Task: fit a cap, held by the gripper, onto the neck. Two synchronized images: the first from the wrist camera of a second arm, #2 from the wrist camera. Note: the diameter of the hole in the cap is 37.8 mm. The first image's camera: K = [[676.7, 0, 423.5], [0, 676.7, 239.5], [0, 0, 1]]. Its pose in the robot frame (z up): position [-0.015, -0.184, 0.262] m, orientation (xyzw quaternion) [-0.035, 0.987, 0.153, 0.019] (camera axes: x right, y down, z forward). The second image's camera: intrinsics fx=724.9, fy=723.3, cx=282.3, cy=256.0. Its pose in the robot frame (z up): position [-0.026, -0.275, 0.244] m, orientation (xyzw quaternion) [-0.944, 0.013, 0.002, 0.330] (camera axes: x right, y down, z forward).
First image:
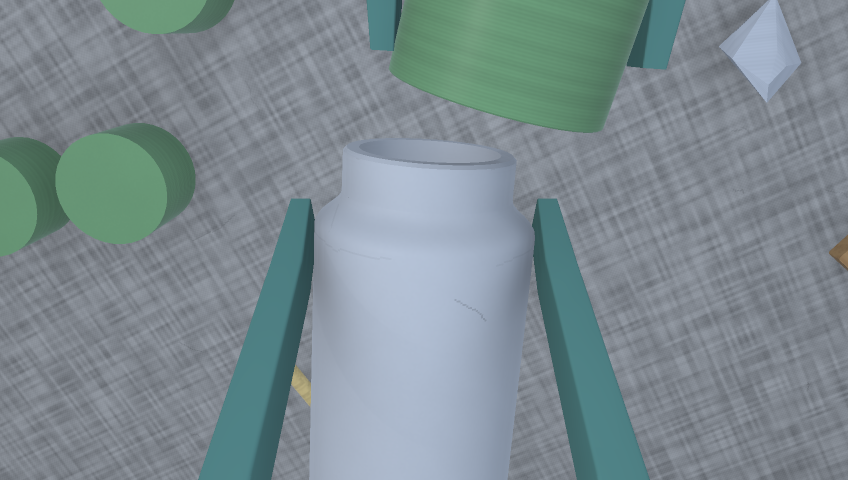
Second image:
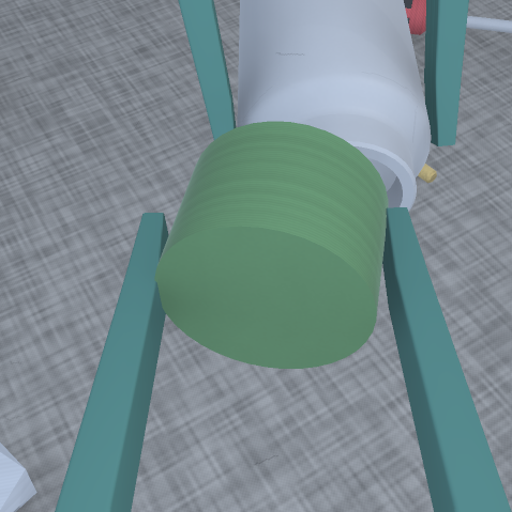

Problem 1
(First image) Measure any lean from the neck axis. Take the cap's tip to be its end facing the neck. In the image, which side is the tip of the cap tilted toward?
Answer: Left
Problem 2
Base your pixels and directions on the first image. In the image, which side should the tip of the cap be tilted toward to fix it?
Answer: Right
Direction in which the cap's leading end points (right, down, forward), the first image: [-0.25, 0.90, 0.35]
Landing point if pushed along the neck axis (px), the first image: (489, 166)
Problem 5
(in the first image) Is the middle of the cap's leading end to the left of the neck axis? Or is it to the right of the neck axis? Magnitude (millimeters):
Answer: Right, 12.1 mm
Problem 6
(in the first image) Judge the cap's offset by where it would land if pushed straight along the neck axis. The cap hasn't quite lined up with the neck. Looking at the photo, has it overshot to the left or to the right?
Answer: It has overshot to the right.
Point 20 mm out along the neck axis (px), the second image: (344, 268)
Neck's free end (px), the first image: (430, 150)
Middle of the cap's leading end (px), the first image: (495, 97)
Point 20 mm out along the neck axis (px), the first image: (436, 53)
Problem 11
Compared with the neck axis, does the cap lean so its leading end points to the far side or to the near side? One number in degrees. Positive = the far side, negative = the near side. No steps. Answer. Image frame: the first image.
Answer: 5
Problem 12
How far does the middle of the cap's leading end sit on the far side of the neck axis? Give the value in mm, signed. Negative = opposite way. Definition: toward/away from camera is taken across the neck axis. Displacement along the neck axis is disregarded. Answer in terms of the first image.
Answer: -15.1
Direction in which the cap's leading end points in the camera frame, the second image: [0.17, -0.74, 0.66]
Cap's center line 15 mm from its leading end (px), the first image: (519, 15)
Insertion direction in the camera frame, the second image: [-0.02, -0.80, 0.60]
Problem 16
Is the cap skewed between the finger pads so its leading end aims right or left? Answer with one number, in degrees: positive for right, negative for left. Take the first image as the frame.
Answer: -11
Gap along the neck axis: 13.1 mm
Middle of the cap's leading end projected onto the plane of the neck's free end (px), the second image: (287, 155)
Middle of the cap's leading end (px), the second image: (289, 200)
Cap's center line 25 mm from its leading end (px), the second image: (267, 291)
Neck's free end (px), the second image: (338, 200)
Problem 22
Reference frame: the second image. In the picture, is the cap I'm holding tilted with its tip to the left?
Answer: No
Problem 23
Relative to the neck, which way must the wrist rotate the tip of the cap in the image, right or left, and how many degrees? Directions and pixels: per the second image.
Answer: Left, 11 degrees
